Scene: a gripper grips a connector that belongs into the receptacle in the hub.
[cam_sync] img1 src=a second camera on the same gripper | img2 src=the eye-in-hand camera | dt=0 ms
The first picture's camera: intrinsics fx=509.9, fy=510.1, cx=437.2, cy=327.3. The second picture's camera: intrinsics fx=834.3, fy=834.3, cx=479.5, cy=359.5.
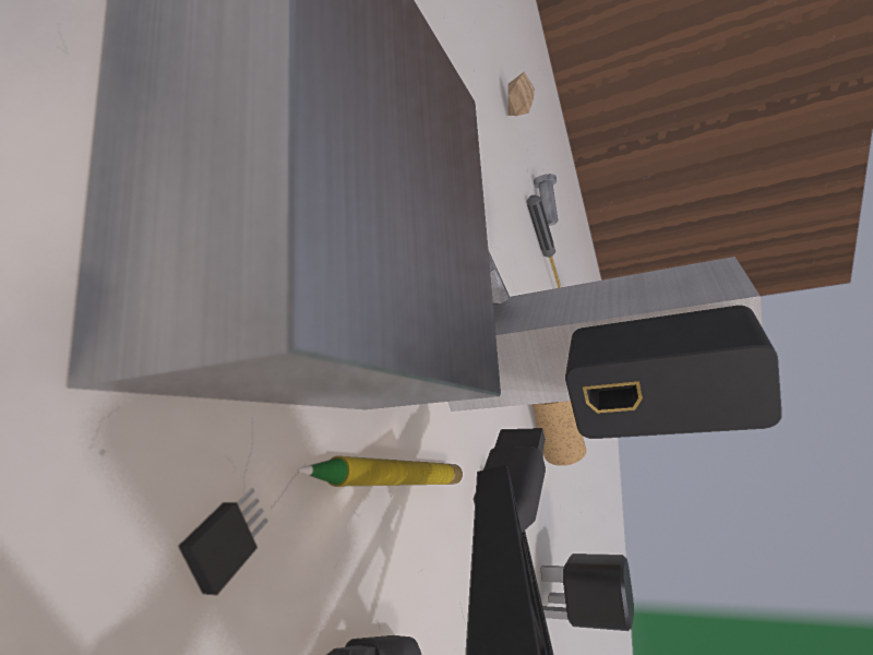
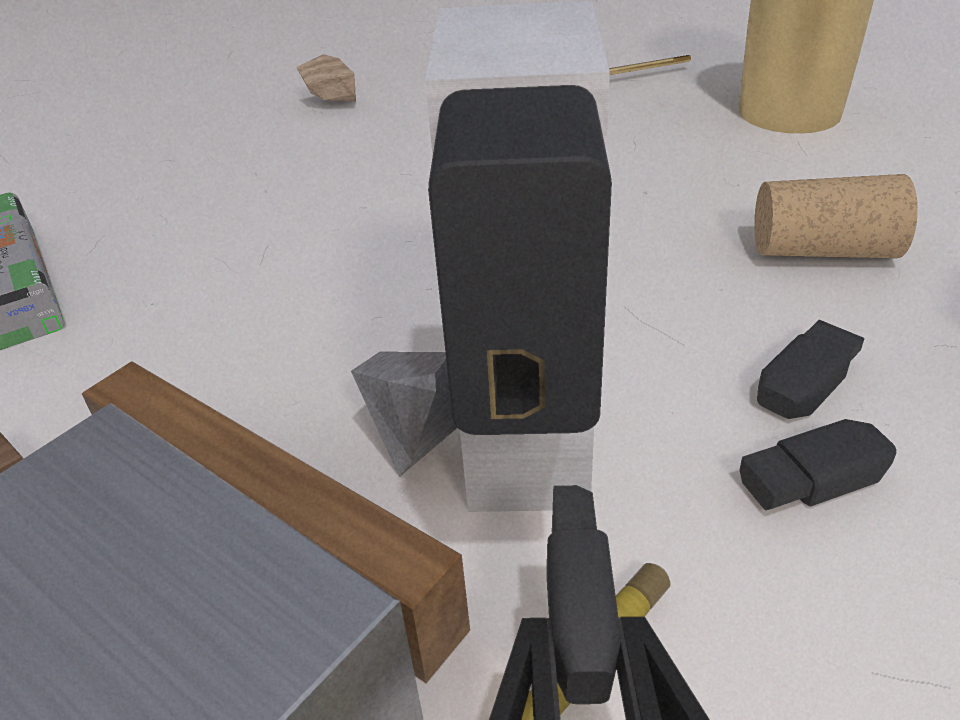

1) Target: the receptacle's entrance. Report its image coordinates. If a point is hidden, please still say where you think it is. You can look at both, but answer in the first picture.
[613, 397]

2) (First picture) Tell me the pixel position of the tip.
[523, 437]

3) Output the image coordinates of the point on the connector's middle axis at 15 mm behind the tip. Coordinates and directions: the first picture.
[515, 468]

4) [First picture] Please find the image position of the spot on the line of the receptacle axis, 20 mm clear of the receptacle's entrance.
[612, 438]

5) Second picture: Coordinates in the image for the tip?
[571, 507]

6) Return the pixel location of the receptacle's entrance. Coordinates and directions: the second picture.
[516, 384]

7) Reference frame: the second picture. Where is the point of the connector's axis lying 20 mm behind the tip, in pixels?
[580, 595]

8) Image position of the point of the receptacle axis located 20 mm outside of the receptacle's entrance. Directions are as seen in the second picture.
[517, 467]

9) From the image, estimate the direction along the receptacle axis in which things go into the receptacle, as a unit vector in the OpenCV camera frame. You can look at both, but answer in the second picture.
[0.03, -0.64, 0.77]

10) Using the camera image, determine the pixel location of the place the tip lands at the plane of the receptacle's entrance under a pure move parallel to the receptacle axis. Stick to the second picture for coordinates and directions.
[570, 494]

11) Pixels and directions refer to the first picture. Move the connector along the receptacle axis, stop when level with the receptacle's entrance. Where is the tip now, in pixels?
[525, 431]

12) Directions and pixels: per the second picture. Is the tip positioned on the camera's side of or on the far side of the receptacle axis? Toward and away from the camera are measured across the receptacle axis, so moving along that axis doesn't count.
Far side

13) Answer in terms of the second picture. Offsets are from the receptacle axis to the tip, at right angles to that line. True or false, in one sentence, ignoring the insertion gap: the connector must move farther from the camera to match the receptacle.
False, it must not move farther from the camera.

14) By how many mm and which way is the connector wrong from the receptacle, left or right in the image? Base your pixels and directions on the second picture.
9 mm right

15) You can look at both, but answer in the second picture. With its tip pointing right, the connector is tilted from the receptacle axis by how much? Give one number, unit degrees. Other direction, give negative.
-1

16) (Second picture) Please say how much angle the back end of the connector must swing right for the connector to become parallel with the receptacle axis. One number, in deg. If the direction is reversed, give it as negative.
-1

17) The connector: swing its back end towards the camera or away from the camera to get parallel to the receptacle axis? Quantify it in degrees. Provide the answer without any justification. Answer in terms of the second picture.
2 degrees towards

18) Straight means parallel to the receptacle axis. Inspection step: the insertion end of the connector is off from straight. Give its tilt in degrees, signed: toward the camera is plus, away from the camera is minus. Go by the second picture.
2°

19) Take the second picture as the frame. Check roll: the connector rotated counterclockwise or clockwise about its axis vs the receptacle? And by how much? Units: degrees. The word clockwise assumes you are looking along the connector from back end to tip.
1 degree clockwise
